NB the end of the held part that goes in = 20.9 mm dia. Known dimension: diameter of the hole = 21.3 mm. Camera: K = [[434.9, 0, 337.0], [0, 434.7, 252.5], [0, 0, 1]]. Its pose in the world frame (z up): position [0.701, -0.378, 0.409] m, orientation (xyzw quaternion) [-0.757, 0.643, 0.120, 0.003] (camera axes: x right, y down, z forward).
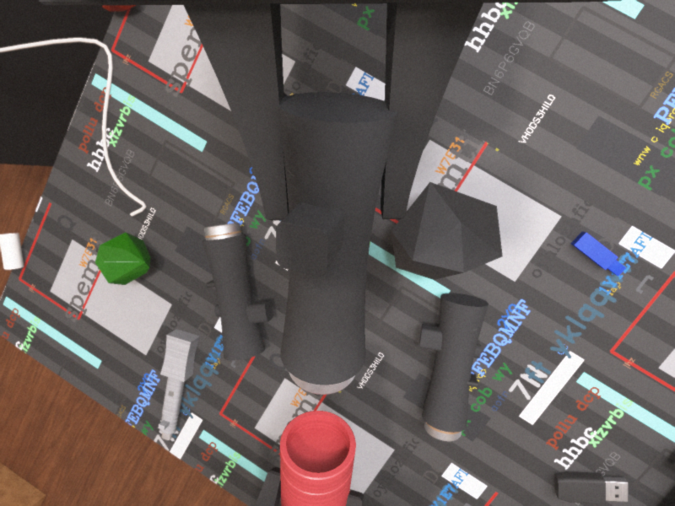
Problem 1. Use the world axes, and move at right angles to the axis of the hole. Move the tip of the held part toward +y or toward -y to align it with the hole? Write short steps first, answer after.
Move to the right ≈ 0.1 mm, along [0.08, -0.98, -0.19]
Move away from the viewer ≈ -6.3 mm, along [0.38, 0.21, -0.90]
y: 0.1 × -0.98 + -6.3 × 0.21 = -1.4 mm
So: -y

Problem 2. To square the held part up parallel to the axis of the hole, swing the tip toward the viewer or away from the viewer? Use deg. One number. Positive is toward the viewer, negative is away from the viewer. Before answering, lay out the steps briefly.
Tip at (322, 368)
50 mm back along its center line: (330, 227)
If it were straight, that would be at (330, 228)
The difference has a component of 1.8 px away from the viewer
At about 2.01 px/mm, that's 1.8 / 2.01 = 0.9 mm
Its tail end leans asin(0.9 / 50) = 1° that way, so its tip points toward the viewer
So: -1

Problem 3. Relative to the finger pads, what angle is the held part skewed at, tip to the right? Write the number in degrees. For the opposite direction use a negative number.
-4

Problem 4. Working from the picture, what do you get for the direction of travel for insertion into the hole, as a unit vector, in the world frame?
[-0.92, 0.00, -0.39]

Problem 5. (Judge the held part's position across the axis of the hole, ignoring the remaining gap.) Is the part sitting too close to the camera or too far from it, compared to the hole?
Too far

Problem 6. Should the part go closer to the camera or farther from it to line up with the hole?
Closer

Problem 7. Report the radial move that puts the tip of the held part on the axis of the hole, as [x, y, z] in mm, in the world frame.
[-2.4, -1.4, 5.7]

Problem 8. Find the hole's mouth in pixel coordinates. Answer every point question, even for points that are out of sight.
(318, 442)

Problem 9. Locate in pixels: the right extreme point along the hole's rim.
(350, 443)

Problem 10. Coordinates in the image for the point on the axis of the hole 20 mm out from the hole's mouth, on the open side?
(320, 403)

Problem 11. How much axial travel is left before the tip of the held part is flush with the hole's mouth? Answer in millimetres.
28.3 mm

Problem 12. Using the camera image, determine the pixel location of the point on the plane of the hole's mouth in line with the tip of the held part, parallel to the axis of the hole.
(318, 425)
